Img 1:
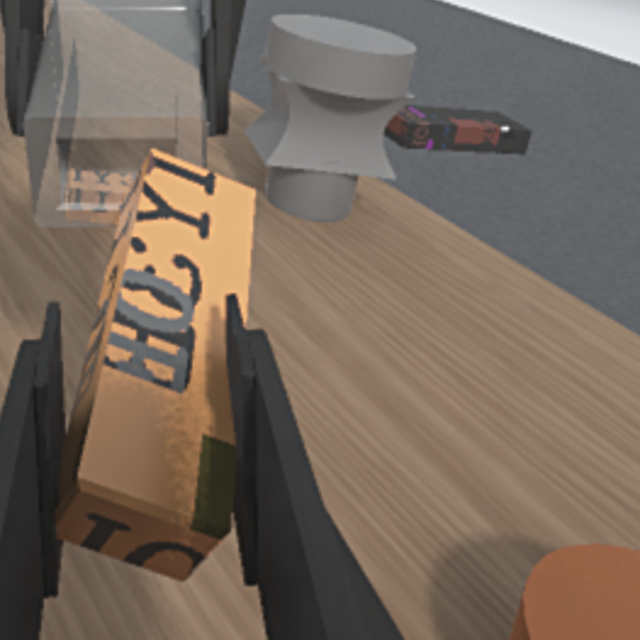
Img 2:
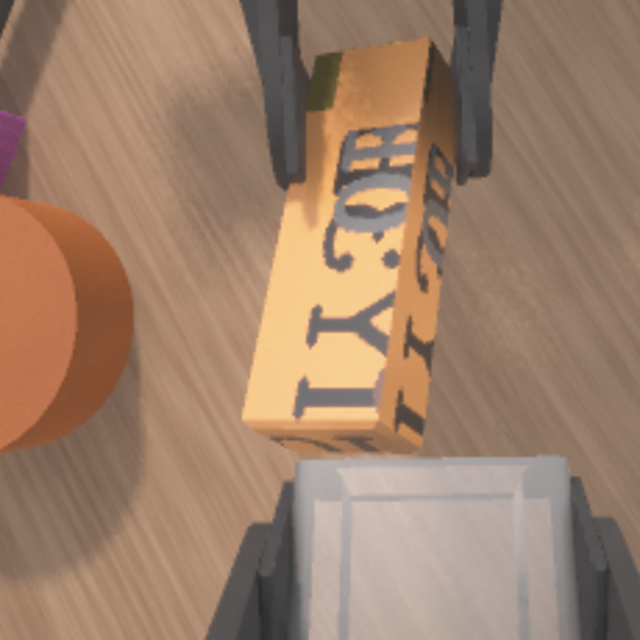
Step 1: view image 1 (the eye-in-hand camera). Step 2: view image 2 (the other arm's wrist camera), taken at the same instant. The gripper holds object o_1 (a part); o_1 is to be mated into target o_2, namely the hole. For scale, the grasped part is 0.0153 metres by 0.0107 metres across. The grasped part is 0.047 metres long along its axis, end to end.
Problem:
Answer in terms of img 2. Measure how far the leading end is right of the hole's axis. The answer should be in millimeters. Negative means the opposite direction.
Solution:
-10

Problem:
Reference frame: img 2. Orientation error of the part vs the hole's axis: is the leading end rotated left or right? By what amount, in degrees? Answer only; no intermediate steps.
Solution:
left, 7°

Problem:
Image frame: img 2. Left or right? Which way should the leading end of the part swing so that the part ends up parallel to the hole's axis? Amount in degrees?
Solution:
right, 7°

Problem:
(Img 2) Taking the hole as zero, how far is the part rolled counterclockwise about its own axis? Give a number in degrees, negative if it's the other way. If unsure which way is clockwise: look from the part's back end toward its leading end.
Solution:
-22

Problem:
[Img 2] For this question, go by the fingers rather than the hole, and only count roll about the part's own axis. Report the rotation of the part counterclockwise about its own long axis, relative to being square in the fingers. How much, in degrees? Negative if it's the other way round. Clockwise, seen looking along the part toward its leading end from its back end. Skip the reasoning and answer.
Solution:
-22
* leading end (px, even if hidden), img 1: x=189, y=191
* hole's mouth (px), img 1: x=117, y=175
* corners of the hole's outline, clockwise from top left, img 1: x=55, y=141, x=176, y=141, x=176, y=207, x=61, y=206
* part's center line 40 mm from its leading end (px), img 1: x=144, y=470
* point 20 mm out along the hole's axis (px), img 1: x=108, y=285
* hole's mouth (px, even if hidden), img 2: x=432, y=481
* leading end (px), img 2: x=331, y=441
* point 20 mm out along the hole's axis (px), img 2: x=430, y=295
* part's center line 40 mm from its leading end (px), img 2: x=384, y=111
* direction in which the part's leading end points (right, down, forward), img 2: [-0.11, 0.87, -0.48]
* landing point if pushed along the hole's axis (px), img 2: x=330, y=481
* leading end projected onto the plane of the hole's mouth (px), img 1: x=188, y=172

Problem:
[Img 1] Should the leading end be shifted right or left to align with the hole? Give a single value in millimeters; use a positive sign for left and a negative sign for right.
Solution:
10

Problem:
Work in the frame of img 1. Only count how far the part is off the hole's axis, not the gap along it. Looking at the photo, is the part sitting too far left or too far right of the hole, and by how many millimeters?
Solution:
Too far right, 10 mm
